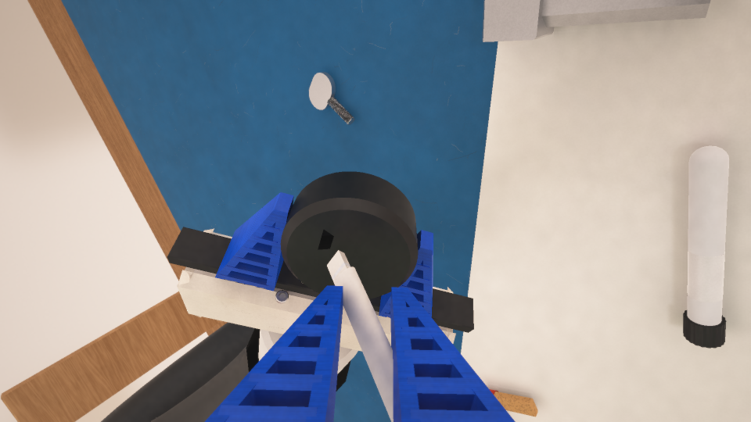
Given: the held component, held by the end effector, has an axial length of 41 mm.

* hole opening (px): [326, 241]
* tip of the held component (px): [336, 257]
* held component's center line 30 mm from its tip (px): [383, 364]
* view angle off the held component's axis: 61.0°
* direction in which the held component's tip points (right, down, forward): [-0.41, -0.73, 0.55]
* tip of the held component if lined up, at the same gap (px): [323, 253]
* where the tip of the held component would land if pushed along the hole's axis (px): [338, 244]
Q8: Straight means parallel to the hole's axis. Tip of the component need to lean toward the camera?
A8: No
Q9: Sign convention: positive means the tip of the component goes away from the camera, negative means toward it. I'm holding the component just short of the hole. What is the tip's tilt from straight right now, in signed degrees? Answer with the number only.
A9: -11.1
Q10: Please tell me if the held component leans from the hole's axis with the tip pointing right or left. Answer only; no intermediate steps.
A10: left
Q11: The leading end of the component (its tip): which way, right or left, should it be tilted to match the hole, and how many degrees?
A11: Right, 29.7°
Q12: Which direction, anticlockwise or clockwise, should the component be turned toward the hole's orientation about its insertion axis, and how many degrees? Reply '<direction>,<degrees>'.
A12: anticlockwise,14.8
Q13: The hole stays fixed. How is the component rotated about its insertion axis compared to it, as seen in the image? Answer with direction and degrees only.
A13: clockwise 14.8 degrees
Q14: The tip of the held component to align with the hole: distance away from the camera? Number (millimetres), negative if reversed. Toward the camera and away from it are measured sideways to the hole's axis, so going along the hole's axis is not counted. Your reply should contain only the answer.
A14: -0.4
